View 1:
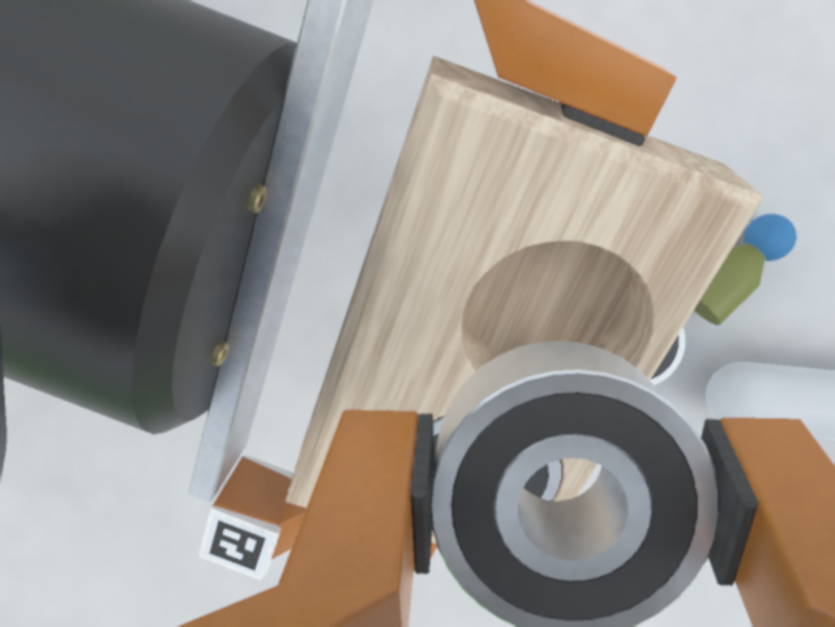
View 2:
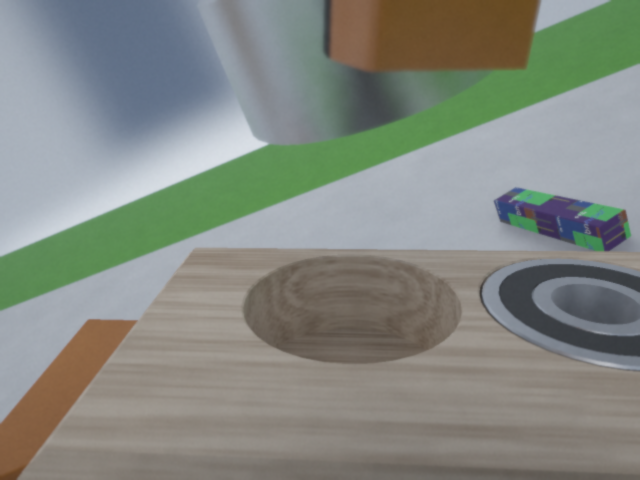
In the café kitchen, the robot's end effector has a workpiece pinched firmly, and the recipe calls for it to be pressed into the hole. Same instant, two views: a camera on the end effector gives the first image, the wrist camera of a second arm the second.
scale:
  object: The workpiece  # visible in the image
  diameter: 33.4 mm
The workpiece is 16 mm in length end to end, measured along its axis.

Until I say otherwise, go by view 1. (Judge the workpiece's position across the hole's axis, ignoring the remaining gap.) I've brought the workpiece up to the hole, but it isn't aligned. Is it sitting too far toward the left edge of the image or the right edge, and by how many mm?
The left edge, 5 mm

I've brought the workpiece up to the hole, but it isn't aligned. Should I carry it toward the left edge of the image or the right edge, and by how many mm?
The right edge, 5 mm

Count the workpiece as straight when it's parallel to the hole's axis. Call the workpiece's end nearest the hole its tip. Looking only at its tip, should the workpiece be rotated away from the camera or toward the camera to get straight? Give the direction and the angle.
Toward the camera, 19°
